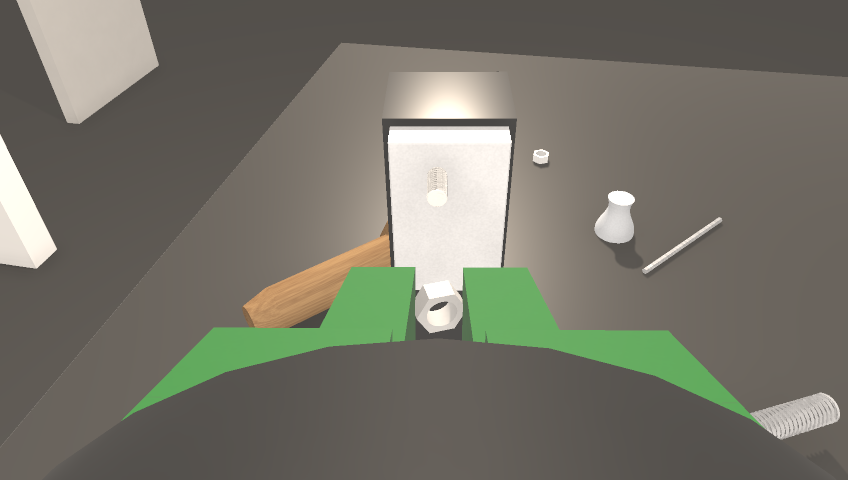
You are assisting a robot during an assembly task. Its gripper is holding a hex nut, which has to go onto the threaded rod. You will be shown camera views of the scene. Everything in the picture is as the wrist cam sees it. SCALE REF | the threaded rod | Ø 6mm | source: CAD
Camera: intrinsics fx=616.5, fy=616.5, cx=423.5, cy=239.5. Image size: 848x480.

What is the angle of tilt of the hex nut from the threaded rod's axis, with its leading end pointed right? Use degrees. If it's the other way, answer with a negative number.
-16
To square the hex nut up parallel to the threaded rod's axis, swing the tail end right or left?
left
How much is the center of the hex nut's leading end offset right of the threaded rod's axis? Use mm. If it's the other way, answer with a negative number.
-0.2
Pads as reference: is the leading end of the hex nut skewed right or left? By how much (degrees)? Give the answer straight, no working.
left, 16°
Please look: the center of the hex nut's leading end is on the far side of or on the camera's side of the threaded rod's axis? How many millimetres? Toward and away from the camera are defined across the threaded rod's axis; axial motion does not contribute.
camera's side, 5.0 mm
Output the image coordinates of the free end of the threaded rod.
[437, 198]
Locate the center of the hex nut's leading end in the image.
[435, 298]
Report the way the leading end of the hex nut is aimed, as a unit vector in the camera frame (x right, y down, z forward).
[-0.26, -0.55, 0.79]
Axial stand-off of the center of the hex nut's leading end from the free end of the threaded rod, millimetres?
45.4 mm
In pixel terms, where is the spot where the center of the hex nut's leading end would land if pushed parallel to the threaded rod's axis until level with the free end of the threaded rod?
[436, 183]
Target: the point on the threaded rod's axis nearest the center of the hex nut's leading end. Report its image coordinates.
[436, 315]
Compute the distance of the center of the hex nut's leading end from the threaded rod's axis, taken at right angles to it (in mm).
5.0 mm
